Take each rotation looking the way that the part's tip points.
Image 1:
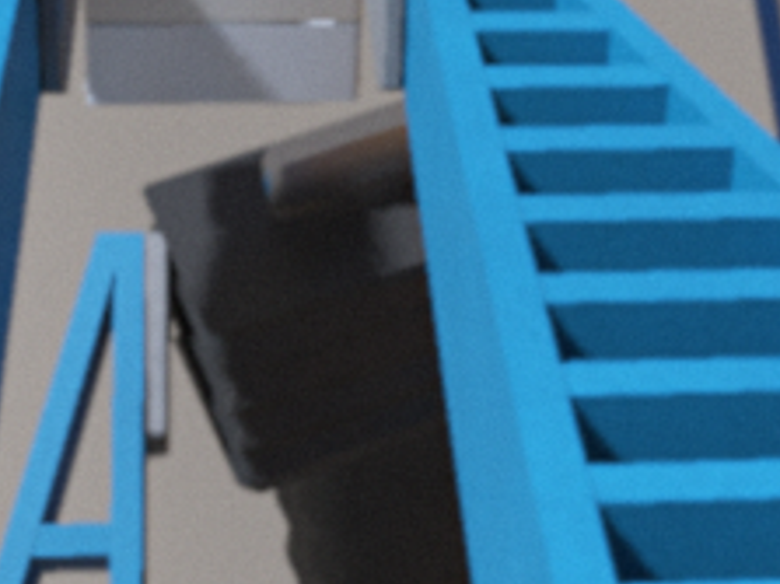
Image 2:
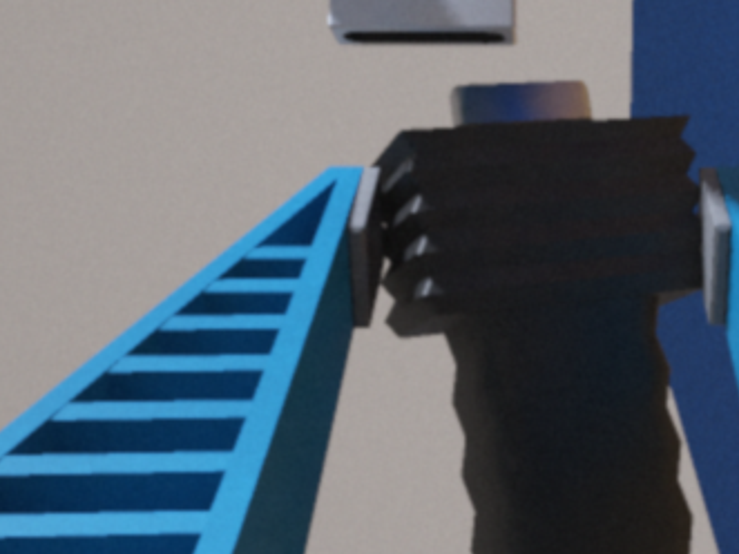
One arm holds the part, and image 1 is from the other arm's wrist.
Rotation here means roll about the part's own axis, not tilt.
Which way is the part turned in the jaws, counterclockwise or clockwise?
clockwise

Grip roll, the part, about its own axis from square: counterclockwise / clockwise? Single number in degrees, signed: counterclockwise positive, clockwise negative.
-18
